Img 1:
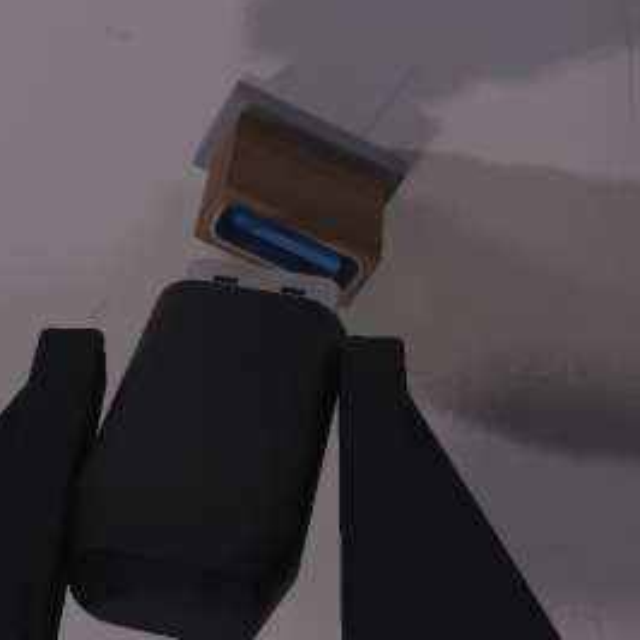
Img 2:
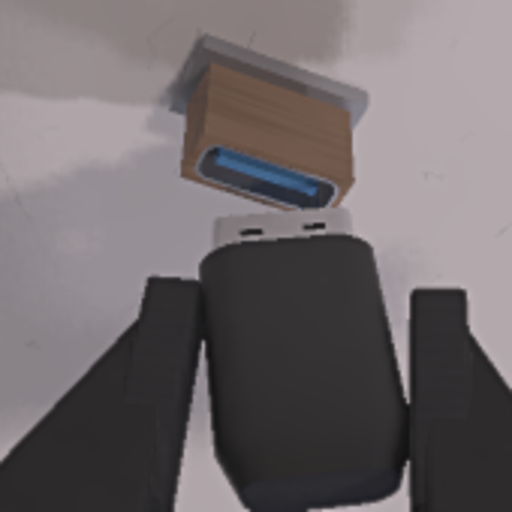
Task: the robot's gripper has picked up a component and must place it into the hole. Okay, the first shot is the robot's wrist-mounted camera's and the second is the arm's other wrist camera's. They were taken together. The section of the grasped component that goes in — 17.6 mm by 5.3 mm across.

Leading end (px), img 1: [265, 285]
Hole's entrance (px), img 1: [286, 248]
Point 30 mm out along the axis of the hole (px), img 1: [254, 467]
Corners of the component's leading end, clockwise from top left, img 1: [191, 254], [341, 278], [339, 316], [191, 291]
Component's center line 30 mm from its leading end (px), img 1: [191, 509]
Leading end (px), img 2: [280, 224]
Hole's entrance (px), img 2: [267, 180]
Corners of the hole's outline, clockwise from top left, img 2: [211, 144], [339, 186], [320, 213], [194, 173]
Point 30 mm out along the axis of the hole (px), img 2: [264, 362]
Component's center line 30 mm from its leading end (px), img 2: [310, 423]
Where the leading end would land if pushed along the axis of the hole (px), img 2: [280, 184]
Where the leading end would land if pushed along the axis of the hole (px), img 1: [272, 241]
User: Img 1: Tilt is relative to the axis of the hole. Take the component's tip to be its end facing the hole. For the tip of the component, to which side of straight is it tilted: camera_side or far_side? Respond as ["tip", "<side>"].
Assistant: ["tip", "far_side"]
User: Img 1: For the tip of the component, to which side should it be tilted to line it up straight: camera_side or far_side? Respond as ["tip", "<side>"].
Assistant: ["tip", "camera_side"]
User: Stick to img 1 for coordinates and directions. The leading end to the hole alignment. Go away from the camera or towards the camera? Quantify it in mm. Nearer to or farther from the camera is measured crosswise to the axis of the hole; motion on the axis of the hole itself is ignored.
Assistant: Away, 0.7 mm
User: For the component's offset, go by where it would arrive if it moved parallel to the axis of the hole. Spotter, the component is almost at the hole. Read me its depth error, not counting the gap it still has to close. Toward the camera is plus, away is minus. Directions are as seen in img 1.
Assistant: +0.7 mm
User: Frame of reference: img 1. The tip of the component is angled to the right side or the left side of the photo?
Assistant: It is angled to the right side.
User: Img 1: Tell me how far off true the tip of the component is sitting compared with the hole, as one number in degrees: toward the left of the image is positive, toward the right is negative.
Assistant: -6°
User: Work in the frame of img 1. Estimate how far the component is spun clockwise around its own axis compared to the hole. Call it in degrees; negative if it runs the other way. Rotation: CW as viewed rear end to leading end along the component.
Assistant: -26
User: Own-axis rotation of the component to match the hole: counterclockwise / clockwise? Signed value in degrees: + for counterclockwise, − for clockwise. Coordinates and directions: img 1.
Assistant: -26
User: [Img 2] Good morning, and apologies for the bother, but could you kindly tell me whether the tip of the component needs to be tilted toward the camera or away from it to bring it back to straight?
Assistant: Away
